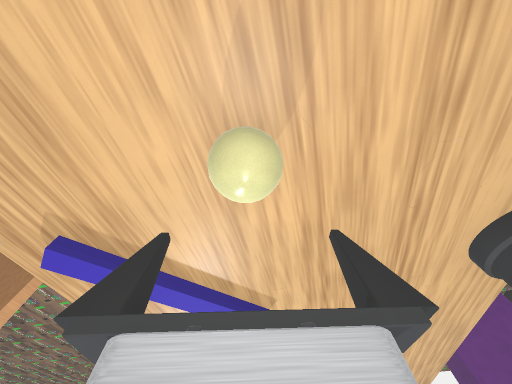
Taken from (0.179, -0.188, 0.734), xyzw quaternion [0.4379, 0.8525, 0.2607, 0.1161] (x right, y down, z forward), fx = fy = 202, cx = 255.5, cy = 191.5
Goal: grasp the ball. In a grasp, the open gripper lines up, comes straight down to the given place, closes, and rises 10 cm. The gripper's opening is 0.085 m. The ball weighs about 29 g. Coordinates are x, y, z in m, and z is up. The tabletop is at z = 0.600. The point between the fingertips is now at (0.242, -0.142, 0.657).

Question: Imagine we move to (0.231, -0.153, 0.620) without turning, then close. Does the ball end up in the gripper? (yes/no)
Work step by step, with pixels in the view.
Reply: Open fingertips: (179, 176) and (311, 174)
Their height above the table: 0.020 m
Way in: clear.
The fingers overlap it by 0.025 m from their tips.
Width at the pads: 0.043 m
Once gripped, the pads press on it about 20° from head-on.
Weight: about 29 g
Center of mass: (245, 165), 0.008 m horizontally from the middle of where it's gripped
The pads can hold that.
Answer: yes

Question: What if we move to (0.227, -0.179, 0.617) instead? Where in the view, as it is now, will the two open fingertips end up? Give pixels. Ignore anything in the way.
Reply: (143, 147) and (285, 146)

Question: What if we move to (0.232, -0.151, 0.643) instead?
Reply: (169, 200) and (323, 198)

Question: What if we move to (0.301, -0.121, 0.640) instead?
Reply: (171, 276) and (283, 274)
